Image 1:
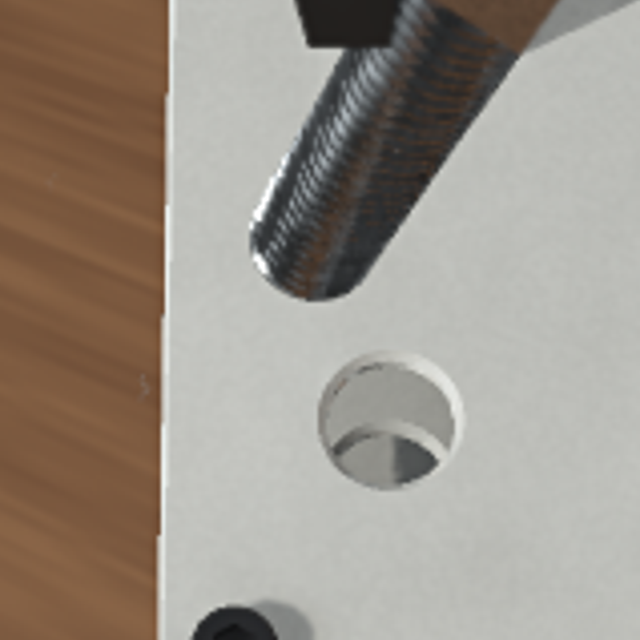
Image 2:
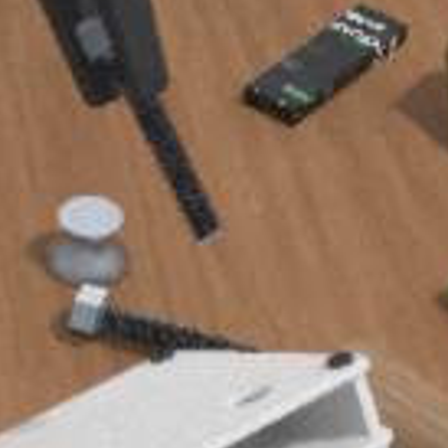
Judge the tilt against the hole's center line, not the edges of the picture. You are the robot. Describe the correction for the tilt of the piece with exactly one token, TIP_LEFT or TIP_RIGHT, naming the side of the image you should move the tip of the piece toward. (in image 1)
TIP_RIGHT

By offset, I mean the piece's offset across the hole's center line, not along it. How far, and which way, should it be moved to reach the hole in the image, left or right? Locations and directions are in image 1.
5.2 mm right

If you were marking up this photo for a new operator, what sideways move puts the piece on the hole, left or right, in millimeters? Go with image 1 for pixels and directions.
Right, 5.2 mm
